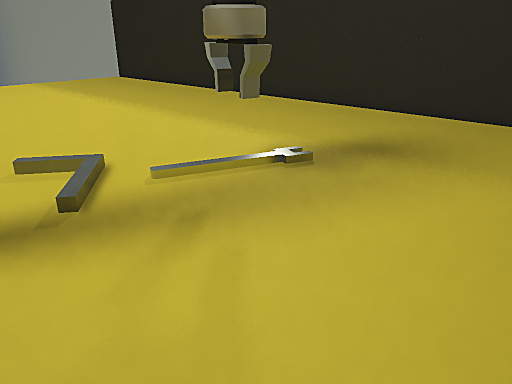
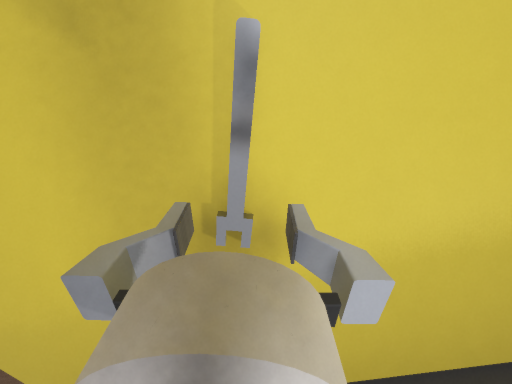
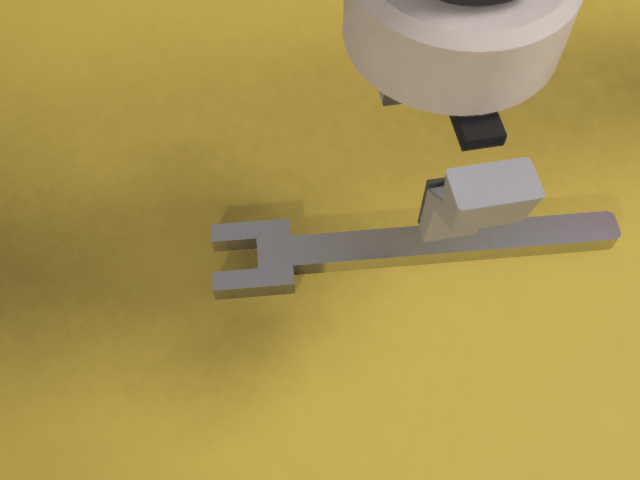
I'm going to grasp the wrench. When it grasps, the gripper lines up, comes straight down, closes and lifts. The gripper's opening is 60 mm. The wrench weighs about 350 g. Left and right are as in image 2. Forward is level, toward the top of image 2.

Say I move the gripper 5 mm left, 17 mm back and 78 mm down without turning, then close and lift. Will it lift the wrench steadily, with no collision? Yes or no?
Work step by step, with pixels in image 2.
Open fingertips: [210, 184] and [271, 185]
Their height above the table: 13 mm
Way in: clear.
Between the pads: nothing. They close 2 mm short of it.
Answer: No

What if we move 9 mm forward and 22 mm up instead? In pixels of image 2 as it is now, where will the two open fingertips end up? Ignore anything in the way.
[180, 226] and [292, 228]

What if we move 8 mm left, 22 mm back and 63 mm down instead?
[204, 197] and [268, 198]

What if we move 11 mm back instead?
[194, 230] and [285, 232]

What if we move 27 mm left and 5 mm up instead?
[145, 221] and [243, 223]
